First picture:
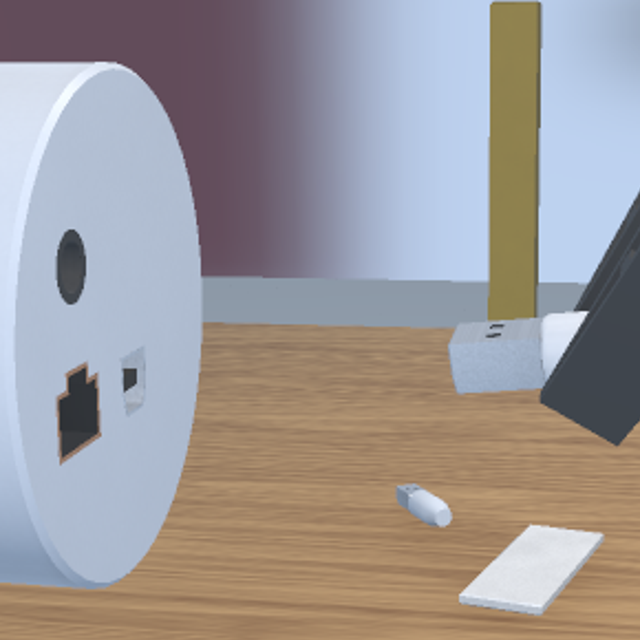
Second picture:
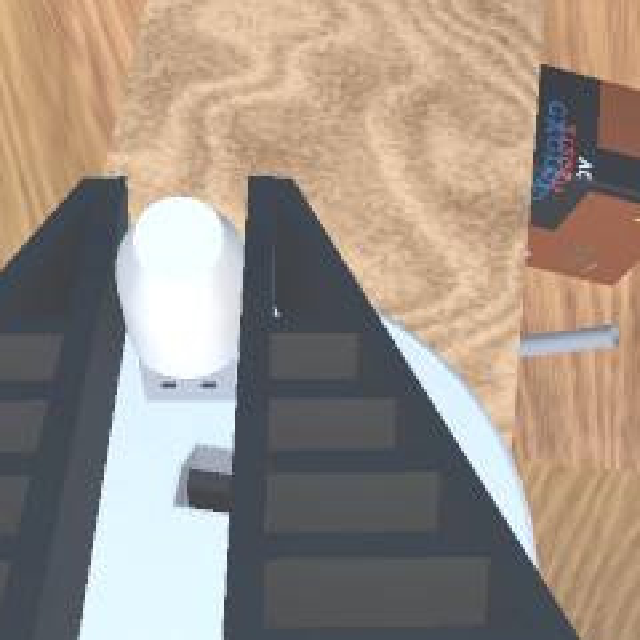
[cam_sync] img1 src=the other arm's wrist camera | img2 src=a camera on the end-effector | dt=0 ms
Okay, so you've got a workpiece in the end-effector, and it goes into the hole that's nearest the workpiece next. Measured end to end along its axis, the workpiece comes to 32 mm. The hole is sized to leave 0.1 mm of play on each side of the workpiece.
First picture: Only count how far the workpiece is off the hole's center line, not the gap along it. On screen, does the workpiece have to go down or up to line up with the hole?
Down
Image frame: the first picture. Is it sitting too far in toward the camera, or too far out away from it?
Too far in toward the camera
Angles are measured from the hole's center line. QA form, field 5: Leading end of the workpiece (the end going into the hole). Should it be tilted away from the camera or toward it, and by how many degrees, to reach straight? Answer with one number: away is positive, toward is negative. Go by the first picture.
-3.4°
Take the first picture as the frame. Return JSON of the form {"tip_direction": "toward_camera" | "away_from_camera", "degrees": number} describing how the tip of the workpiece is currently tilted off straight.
{"tip_direction": "away_from_camera", "degrees": 3.4}
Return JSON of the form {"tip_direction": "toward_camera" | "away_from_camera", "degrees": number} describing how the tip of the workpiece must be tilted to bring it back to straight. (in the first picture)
{"tip_direction": "toward_camera", "degrees": 3.4}
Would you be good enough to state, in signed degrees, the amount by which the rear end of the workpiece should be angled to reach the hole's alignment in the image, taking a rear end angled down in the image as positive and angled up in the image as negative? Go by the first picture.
+5.8°
